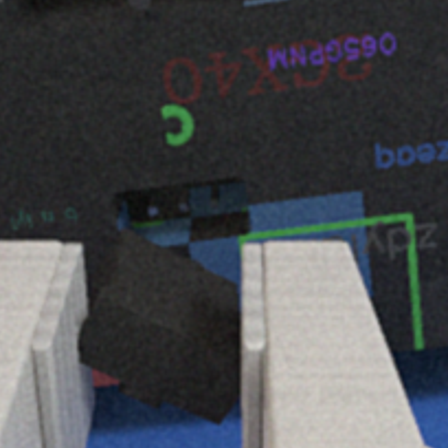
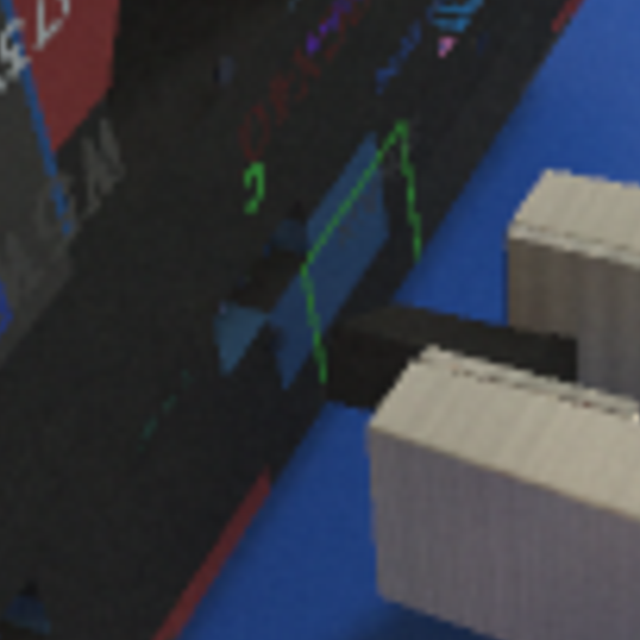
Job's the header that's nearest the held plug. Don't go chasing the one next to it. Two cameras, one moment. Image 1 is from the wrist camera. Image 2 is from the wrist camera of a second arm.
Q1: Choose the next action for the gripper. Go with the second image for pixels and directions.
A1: Tilt the held plug's tail end 3 deg toward the bottom of the picture, pivoting on its leading end. Twist it 39 deg anticlockwise, as seen from its tail end. Move the held plug 2.4 mm toward the top of the picture and 1.1 mm nearer to the camera. Then guide it straight in.
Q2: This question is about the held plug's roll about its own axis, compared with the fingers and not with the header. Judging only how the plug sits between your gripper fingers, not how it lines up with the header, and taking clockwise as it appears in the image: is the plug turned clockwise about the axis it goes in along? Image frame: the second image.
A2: Yes
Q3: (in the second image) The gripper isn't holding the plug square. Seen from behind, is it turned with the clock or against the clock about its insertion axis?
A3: It's turned with the clock.
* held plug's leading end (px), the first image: [167, 278]
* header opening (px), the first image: [182, 214]
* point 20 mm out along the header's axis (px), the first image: [164, 327]
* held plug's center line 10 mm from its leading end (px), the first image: [164, 337]
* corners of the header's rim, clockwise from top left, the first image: [110, 193], [243, 175], [253, 234], [123, 251]
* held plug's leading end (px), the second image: [360, 349]
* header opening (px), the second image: [263, 285]
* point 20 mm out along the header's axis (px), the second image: [520, 360]
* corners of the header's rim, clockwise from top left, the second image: [300, 194], [311, 254], [225, 379], [212, 319]
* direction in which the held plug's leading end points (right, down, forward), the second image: [-0.95, -0.17, 0.26]
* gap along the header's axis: 8.1 mm
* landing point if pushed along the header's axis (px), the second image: [259, 319]
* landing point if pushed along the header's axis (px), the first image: [174, 237]
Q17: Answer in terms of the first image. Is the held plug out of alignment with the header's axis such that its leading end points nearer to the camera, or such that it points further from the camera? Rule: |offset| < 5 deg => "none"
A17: none
